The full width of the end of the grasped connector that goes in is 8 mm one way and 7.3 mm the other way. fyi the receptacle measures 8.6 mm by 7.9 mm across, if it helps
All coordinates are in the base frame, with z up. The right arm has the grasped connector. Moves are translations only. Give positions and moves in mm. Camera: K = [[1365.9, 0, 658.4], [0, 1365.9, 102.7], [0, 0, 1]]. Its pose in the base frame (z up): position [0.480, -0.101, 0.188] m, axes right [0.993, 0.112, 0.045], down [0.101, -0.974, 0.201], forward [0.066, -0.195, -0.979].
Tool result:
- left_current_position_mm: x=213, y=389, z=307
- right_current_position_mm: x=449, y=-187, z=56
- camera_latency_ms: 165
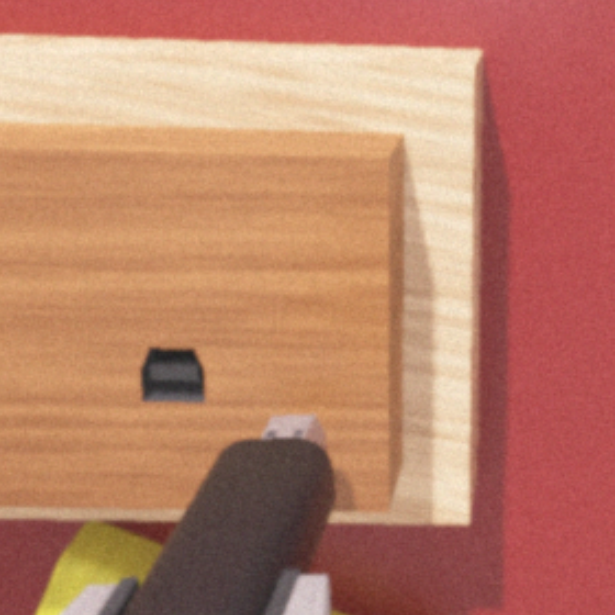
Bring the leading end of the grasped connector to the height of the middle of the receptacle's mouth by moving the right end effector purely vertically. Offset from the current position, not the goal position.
x=0, y=0, z=-7

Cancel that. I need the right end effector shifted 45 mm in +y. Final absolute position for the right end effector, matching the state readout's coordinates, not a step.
x=449, y=-142, z=56
